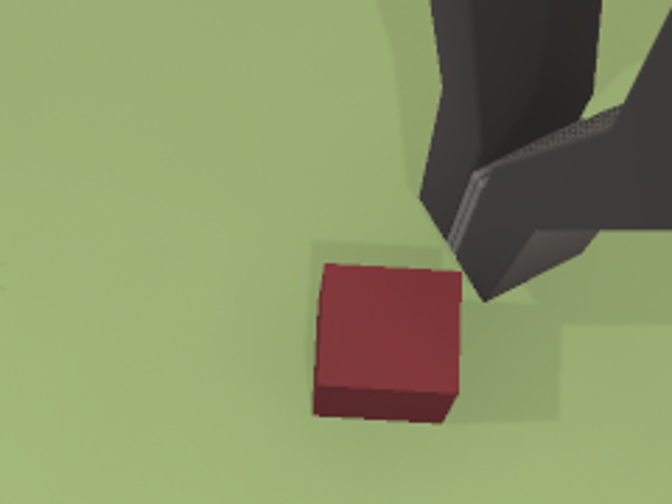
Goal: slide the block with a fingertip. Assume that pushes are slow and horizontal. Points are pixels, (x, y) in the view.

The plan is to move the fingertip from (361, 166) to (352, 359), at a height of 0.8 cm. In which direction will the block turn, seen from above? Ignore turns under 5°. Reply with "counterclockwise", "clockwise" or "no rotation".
counterclockwise
